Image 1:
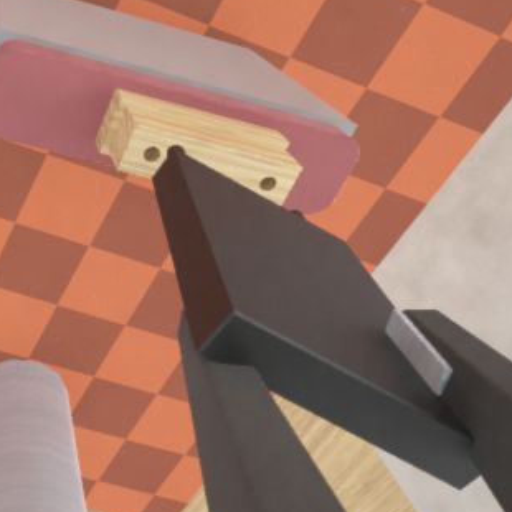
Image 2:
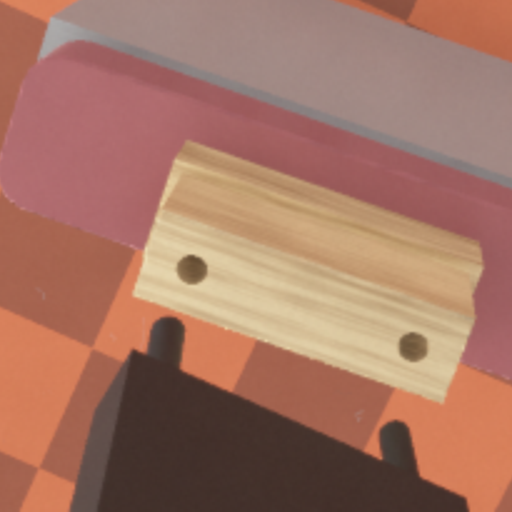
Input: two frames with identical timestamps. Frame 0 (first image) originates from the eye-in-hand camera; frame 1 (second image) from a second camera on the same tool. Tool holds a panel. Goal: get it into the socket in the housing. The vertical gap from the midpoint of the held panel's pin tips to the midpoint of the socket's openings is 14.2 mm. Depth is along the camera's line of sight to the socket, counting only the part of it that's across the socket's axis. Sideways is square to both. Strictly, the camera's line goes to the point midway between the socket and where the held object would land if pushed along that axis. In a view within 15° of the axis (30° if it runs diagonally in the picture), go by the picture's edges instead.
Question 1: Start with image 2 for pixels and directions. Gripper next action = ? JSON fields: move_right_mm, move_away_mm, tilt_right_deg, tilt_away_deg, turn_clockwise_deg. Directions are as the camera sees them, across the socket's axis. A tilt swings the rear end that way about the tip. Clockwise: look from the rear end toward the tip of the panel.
{"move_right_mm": 0.7, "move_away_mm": -3.0, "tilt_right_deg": -9, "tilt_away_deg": -2, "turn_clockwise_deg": -12}

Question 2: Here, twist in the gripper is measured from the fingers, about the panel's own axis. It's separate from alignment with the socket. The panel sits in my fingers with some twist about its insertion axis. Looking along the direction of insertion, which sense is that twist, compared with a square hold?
Clockwise

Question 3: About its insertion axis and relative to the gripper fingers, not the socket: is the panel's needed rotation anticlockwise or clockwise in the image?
anticlockwise

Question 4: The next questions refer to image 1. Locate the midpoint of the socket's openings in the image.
x=210, y=169

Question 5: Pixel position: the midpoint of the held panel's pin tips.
x=234, y=184

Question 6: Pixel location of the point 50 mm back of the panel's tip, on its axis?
x=295, y=298

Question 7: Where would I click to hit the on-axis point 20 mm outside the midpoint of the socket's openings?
x=237, y=204

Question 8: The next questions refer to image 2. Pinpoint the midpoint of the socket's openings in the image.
x=302, y=308

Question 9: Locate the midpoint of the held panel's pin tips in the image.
x=284, y=381

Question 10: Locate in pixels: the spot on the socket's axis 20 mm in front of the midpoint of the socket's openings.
x=287, y=389

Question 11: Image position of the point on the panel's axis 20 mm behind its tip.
x=287, y=493

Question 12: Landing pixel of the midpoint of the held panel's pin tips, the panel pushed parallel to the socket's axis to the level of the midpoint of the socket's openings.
x=295, y=325

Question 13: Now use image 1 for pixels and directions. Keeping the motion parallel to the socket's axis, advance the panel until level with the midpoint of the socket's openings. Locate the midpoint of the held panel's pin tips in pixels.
x=215, y=160

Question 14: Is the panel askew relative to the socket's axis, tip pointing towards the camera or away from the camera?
away

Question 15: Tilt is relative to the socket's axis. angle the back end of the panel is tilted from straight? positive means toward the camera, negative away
+8°
